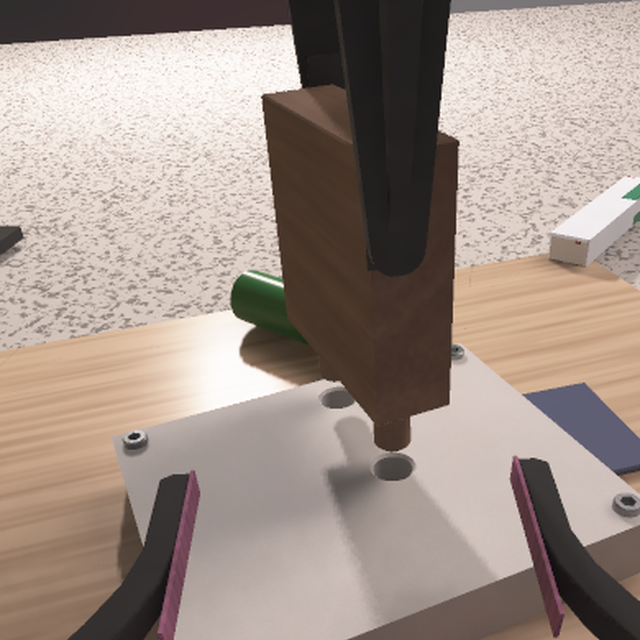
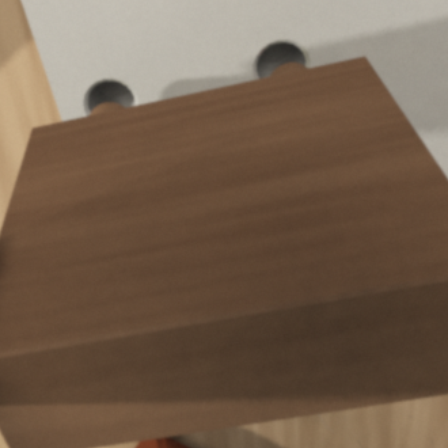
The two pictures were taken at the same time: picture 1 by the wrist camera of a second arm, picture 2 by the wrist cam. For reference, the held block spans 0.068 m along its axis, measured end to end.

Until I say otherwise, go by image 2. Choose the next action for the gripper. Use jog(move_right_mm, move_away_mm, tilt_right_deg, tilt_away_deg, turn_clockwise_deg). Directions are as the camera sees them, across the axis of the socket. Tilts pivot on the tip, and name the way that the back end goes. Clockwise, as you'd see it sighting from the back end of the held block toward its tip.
jog(-0.3, -0.1, 0, 0, 0)
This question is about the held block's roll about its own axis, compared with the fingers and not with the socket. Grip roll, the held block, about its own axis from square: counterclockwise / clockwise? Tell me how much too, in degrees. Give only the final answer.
Counterclockwise, 12.4 deg
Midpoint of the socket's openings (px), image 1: (363, 429)
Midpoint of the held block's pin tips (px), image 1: (362, 406)
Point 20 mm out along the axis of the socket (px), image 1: (359, 362)
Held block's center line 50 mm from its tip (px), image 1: (352, 206)
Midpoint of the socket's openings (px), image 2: (195, 86)
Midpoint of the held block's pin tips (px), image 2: (198, 102)
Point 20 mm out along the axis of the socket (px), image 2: (200, 133)
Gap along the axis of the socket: 7.5 mm
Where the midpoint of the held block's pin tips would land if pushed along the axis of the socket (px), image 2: (196, 86)
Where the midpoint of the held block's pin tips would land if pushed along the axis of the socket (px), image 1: (363, 430)
